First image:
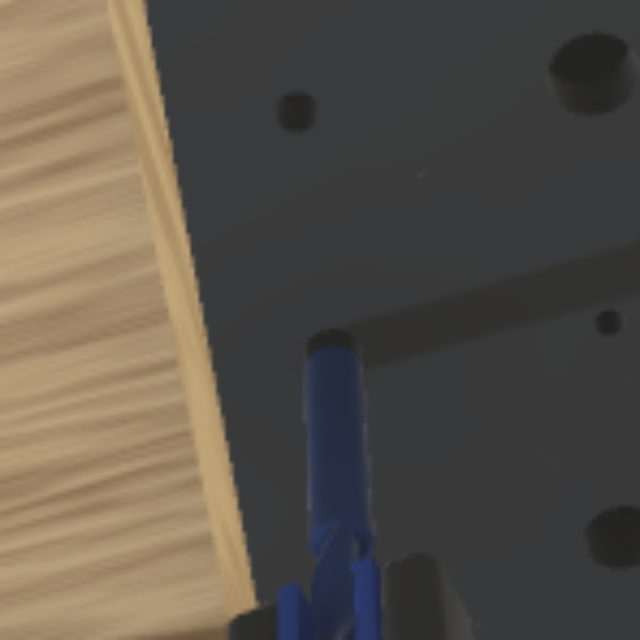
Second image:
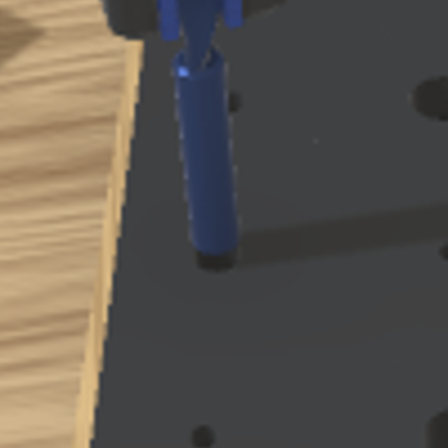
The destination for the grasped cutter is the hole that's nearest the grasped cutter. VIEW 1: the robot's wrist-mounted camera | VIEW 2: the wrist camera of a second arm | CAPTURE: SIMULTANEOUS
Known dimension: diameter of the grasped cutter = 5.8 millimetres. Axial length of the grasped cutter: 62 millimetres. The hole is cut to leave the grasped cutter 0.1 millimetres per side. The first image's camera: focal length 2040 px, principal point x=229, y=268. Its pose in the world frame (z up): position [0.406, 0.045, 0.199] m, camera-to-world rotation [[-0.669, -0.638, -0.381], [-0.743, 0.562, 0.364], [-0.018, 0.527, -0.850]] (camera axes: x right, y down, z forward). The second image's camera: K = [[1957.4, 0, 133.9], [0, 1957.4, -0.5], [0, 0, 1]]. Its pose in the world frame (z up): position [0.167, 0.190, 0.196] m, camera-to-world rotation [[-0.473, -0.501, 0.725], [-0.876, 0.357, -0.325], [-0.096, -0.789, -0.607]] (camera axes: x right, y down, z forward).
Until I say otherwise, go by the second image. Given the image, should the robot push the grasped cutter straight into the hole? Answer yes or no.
Yes. It's lined up and straight, so guide it straight in.
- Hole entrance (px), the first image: x=333, y=354
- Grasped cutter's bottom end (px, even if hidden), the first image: x=333, y=366
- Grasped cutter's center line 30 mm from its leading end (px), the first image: x=342, y=563
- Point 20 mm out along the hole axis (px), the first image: x=338, y=476
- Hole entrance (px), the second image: x=217, y=253
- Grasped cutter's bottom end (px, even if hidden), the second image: x=216, y=240
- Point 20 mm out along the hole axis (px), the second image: x=204, y=127
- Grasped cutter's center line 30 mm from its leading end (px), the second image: x=196, y=43
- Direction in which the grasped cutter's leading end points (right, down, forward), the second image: [0.10, 0.79, 0.61]
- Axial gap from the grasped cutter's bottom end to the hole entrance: 2.2 mm
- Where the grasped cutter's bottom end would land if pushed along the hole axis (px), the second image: x=217, y=253
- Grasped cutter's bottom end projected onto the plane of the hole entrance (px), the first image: x=333, y=354
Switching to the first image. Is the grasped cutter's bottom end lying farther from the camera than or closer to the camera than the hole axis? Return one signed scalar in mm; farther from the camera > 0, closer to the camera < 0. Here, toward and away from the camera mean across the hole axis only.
0.0
